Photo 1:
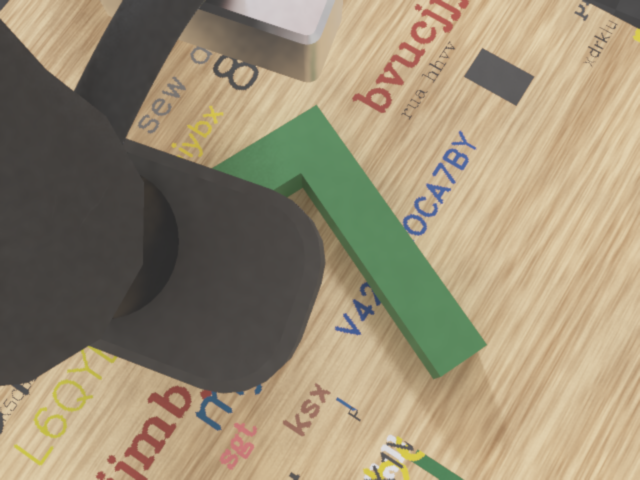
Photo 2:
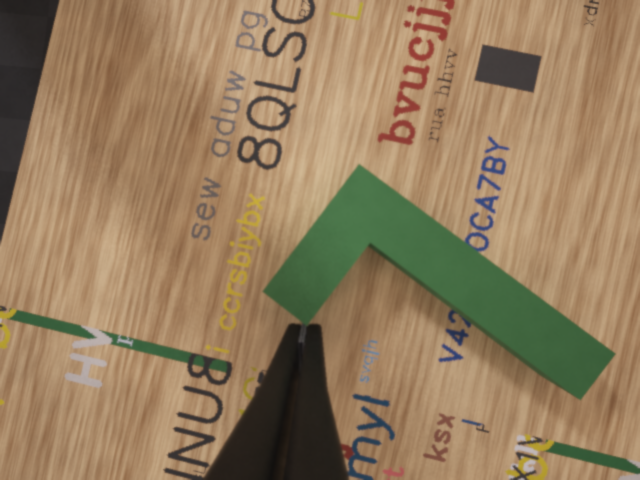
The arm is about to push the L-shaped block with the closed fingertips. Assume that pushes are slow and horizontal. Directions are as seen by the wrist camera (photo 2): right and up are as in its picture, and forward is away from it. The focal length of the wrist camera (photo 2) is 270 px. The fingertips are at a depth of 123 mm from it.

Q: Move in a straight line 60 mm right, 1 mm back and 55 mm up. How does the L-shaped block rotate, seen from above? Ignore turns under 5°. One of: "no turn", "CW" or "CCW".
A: CW

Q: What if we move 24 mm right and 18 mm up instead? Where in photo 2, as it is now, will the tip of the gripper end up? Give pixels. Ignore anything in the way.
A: (358, 300)

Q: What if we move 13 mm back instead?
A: (303, 351)
